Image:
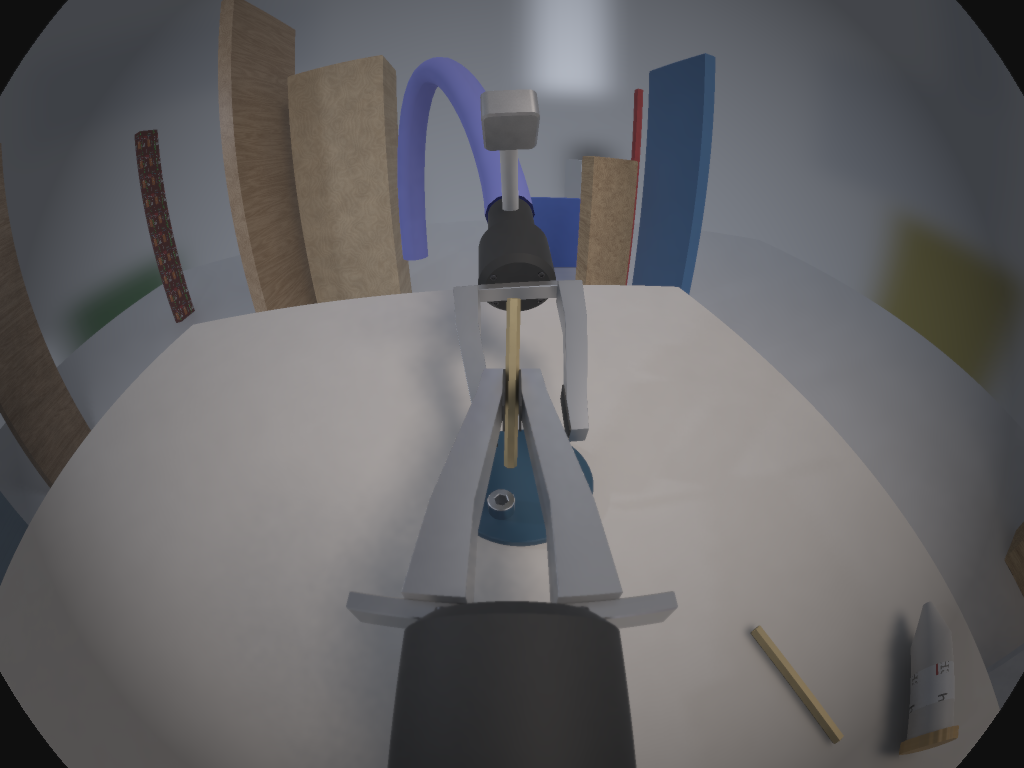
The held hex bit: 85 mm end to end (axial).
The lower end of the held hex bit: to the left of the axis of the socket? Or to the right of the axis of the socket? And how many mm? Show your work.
Lower end at (510, 466), socket at (501, 499)
Gap along the axis ≈ 13.0 mm
Pushed straight in, it lands at (510, 482)
Its miss has a component of 9.7 px right
Scale that way ≈ 1.89 px/mm
Offset = 9.7 / 1.89 = 5.1 mm
Final answer: right, 5.1 mm
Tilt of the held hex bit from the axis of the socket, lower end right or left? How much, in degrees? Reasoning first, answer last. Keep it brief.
Lower end at (510, 466)
50 mm back along its center line: (512, 369)
If it were straight, that would be at (510, 387)
The difference has a component of 3.4 px right
At about 2.19 px/mm, that's 3.4 / 2.19 = 1.6 mm
Its tail end leans asin(1.6 / 50) = 2° that way, so its lower end points left
Final answer: left, 2 degrees
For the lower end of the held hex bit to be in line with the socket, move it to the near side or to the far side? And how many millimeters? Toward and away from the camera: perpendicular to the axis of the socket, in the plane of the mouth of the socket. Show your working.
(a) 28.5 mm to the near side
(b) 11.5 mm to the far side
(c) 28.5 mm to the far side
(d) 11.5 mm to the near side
Lower end at (510, 466), socket at (501, 499)
Gap along the axis ≈ 13.0 mm
Pushed straight in, it lands at (510, 482)
Its miss has a component of 16.8 px to the far side
Scale that way ≈ 1.46 px/mm
Offset = 16.8 / 1.46 = 11.5 mm
Final answer: d
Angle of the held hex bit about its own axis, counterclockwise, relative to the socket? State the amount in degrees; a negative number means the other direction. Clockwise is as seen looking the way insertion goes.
+13
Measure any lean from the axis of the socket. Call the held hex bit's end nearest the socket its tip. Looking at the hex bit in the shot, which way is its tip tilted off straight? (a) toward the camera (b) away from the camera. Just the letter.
a
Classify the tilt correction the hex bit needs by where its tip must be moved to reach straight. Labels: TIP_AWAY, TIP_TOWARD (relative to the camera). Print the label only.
TIP_AWAY
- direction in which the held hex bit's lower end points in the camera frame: [-0.02, 0.99, 0.16]
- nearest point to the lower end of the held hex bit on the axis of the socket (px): (500, 483)
